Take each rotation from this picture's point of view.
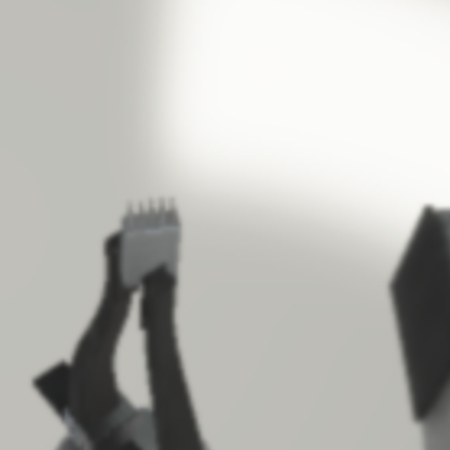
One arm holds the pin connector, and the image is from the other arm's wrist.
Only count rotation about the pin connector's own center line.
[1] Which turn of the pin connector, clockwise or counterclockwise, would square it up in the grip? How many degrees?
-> 30 degrees counterclockwise
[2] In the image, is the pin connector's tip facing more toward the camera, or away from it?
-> Toward
